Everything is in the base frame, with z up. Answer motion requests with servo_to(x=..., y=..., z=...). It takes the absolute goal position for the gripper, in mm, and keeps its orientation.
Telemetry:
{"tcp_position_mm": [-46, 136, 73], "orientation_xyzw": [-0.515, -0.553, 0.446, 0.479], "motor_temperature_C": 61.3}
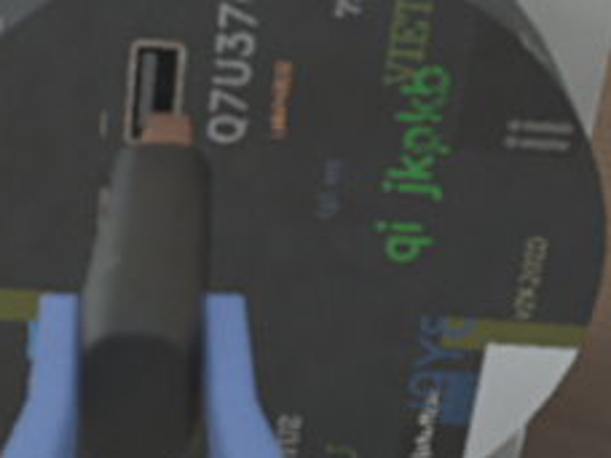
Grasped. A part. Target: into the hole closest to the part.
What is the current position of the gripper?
[-46, 136, 73]
